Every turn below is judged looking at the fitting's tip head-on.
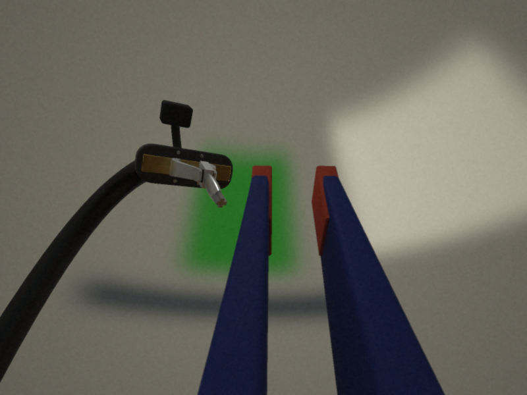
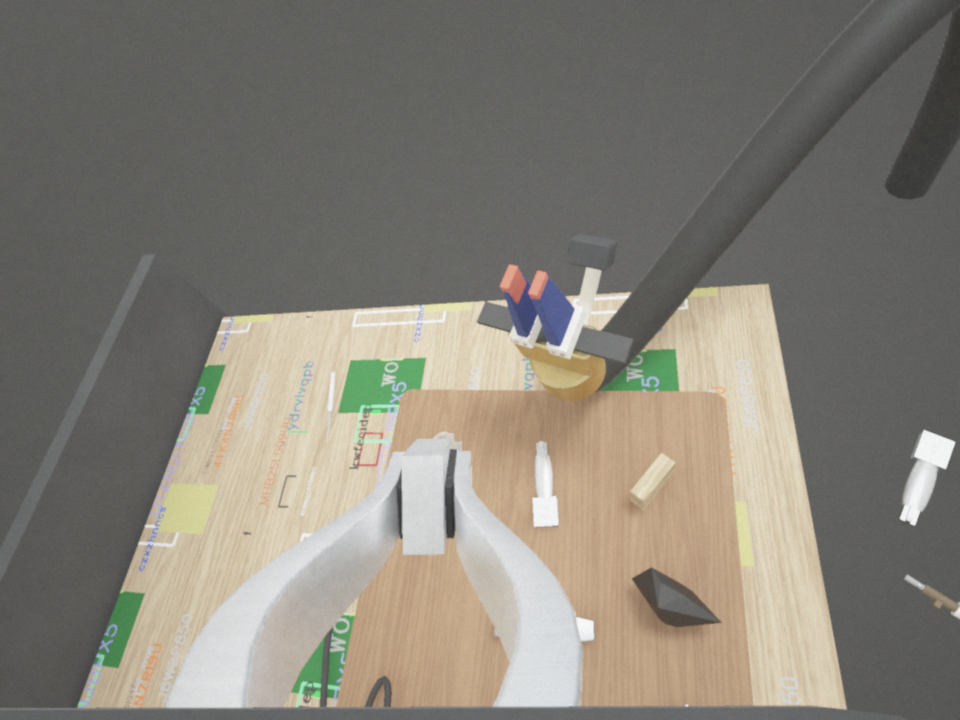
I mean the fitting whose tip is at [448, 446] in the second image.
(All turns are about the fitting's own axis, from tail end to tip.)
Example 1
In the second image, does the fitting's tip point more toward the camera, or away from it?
away
